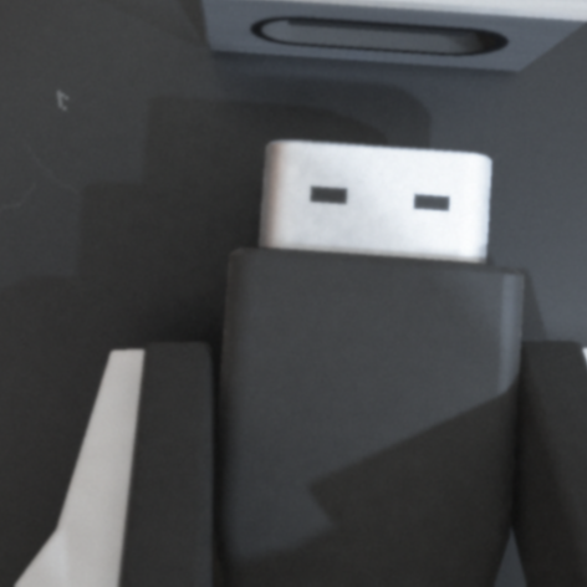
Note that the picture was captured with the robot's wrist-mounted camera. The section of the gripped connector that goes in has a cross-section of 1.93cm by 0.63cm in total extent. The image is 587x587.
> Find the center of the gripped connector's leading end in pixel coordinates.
[377, 151]
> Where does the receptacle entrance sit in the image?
[377, 37]
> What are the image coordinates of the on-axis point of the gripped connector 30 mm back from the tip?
[355, 504]
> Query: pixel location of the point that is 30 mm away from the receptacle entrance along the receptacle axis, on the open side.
[355, 392]
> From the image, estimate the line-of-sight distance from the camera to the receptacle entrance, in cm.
7.4 cm
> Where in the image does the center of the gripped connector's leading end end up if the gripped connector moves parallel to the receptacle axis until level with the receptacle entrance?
[384, 42]
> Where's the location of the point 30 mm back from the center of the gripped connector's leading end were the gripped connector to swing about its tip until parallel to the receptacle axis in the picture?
[355, 504]
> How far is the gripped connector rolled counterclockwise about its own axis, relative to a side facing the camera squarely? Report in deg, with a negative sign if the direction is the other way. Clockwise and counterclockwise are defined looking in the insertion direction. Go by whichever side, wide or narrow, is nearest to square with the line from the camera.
-8
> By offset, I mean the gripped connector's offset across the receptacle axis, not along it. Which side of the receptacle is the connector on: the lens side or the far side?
the far side
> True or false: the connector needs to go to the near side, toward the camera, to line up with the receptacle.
True
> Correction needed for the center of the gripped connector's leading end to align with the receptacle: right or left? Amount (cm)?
left, 0.06 cm
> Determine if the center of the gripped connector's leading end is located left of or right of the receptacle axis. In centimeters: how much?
right, 0.06 cm
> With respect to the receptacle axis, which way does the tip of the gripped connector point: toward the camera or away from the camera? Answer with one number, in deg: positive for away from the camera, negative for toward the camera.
0
